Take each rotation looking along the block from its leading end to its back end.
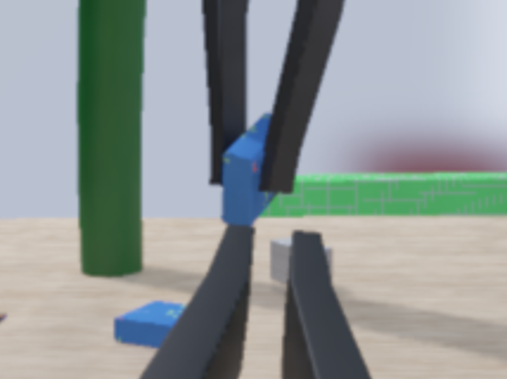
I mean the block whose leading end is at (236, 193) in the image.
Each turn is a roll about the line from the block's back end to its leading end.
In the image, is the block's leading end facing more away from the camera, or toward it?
toward

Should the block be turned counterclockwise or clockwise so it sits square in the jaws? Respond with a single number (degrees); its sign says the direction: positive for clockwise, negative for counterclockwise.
-17

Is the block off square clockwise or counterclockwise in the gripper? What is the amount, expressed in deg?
17° clockwise
